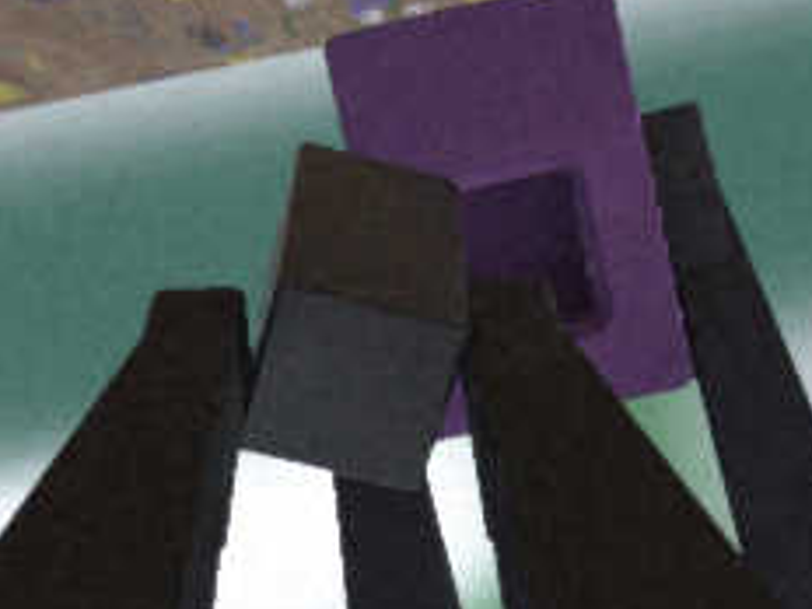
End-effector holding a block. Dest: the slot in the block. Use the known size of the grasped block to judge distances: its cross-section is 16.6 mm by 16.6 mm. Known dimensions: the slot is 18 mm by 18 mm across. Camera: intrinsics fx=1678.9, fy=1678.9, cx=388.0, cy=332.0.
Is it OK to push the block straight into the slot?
No. Tilt the block's back end 2° left and 19° up in the image, pivoting on its leading end. Turn it 29° counterclockwise, as seen from its back end. Shift the block 16 mm right and 5 mm down in the image. Then guide it straight in.

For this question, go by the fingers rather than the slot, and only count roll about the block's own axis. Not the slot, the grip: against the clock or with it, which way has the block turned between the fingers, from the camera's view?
with

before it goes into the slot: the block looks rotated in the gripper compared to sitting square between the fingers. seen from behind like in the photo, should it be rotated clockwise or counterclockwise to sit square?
counterclockwise

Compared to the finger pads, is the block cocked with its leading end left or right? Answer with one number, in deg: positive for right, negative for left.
2
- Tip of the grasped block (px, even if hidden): [360, 233]
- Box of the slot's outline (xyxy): [415, 167, 601, 352]
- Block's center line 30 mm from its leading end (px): [351, 366]
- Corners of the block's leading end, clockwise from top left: [305, 144], [454, 183], [413, 318], [268, 281]
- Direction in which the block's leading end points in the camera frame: [0.01, -0.44, 0.90]
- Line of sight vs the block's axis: 22°
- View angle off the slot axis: 5°
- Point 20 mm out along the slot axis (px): [512, 277]
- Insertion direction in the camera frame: [0.05, -0.13, 0.99]

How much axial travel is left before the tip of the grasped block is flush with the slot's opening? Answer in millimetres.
Unclear when looking along the axis: probably 8 to 29 mm. A look from the side would help.
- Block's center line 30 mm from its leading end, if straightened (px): [335, 257]
